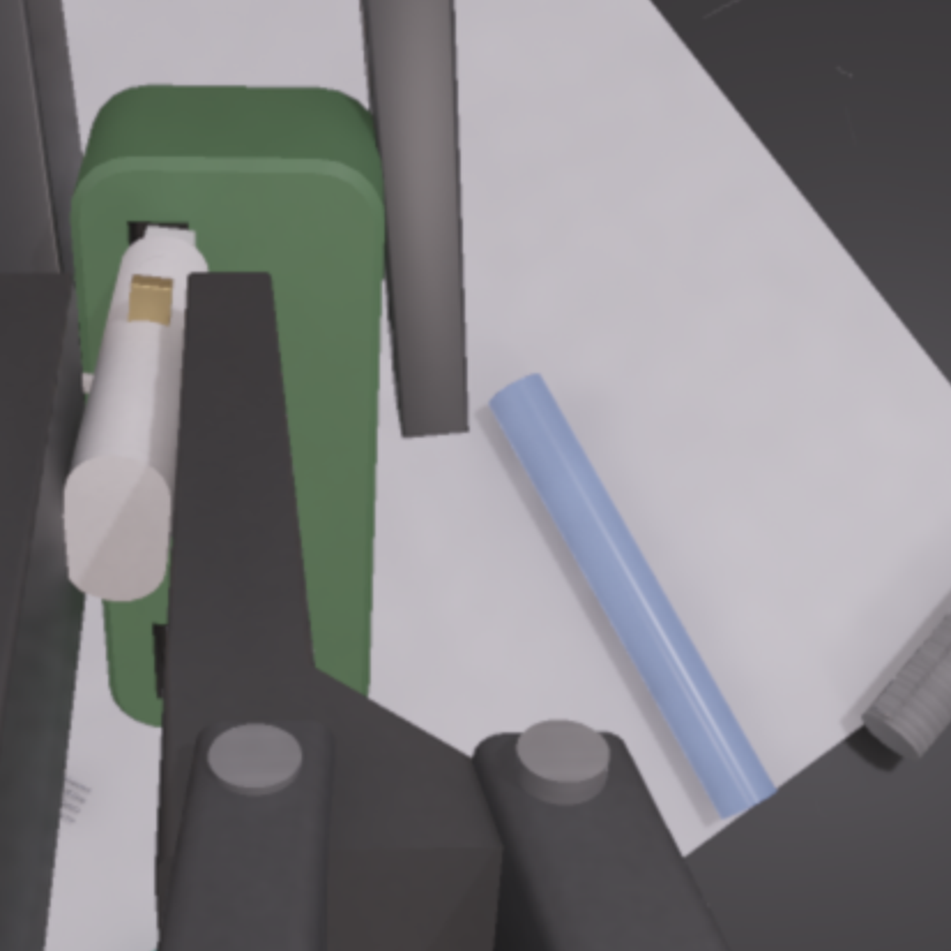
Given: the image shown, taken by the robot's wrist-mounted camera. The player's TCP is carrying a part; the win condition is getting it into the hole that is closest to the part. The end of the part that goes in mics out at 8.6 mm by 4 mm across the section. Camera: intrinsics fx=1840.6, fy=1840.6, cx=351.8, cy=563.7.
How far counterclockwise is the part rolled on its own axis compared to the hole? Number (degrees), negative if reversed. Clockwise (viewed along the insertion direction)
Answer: -6
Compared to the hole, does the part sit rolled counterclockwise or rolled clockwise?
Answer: Clockwise
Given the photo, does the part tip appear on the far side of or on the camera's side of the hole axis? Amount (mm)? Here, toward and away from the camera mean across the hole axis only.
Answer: 1 mm to the camera's side
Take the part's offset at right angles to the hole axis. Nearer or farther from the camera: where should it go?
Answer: farther
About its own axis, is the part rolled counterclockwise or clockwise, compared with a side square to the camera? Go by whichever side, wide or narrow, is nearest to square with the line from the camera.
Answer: Counterclockwise
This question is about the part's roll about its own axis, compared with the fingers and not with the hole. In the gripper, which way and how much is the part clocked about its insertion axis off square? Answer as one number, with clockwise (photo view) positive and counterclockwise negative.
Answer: 6°
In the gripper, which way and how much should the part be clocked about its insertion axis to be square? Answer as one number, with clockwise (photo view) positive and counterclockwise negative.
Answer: -6°
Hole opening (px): [160, 273]
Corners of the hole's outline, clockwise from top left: [127, 221], [188, 222], [192, 324], [133, 323]
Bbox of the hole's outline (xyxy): [127, 221, 192, 324]
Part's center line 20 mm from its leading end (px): [145, 385]
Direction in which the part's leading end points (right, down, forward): [0.02, -0.60, 0.80]
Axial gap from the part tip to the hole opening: 0 mm
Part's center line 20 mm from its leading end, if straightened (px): [151, 385]
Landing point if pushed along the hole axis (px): [170, 262]
